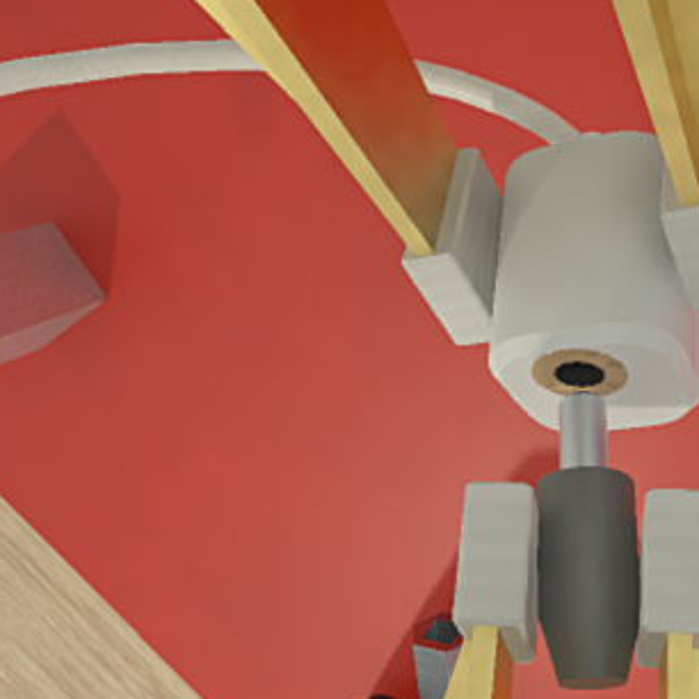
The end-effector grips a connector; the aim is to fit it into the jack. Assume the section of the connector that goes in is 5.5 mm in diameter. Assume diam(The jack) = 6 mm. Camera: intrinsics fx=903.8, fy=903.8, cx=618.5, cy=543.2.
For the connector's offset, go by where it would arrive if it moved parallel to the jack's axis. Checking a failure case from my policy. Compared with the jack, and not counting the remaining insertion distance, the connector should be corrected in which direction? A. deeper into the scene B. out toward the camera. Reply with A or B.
B

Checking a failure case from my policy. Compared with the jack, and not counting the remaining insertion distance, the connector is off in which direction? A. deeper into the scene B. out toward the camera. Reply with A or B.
A

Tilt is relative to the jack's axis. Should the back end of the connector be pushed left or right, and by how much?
Left, 5°

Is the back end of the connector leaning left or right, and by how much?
Right, 5°
